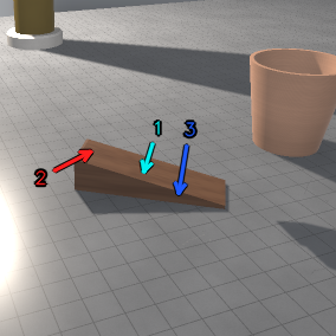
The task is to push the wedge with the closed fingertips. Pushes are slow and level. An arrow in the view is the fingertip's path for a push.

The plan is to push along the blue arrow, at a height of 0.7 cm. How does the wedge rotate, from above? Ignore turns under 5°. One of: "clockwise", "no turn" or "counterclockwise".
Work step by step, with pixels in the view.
The push goes from [186, 145] to [178, 193].
In the view, it goes mostly down.
The center of mass is at [131, 174].
The push's line passes right of the center of mass.
Pushing down, right of the center of mass, turns it clockwise.
Answer: clockwise
